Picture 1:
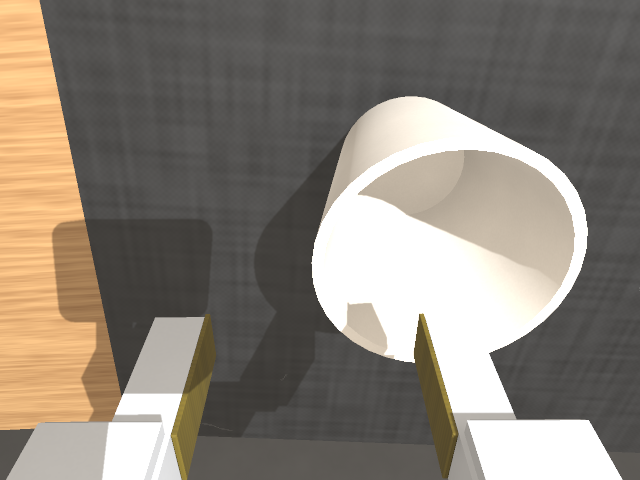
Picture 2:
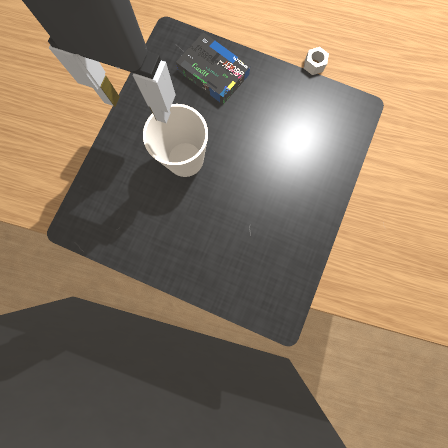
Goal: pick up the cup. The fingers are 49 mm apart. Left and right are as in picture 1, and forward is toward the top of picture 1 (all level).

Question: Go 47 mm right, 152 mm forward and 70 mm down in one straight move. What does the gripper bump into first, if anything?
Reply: Nothing
